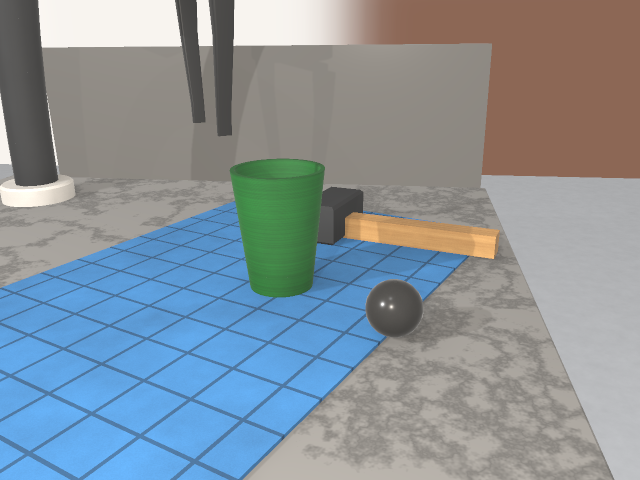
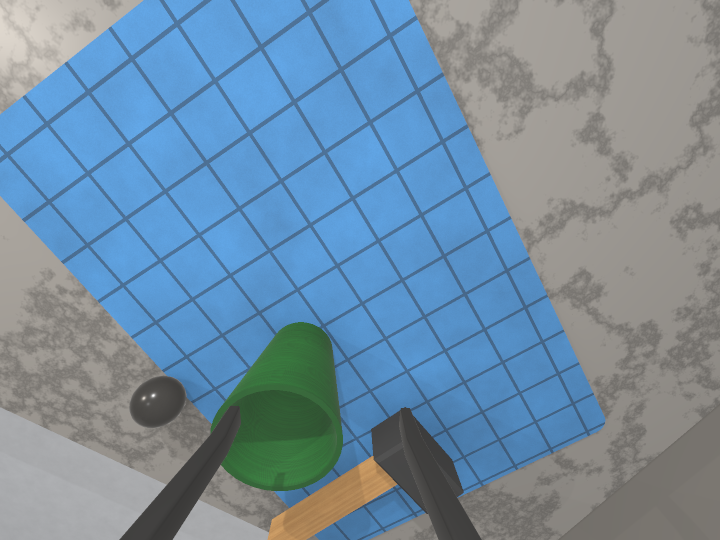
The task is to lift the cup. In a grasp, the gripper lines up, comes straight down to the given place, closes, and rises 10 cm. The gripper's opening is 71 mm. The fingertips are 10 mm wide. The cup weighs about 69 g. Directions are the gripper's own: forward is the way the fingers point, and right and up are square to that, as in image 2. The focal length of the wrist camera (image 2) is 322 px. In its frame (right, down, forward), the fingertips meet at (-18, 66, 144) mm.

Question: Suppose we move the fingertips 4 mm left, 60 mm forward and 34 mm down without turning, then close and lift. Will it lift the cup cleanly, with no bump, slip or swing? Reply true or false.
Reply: true
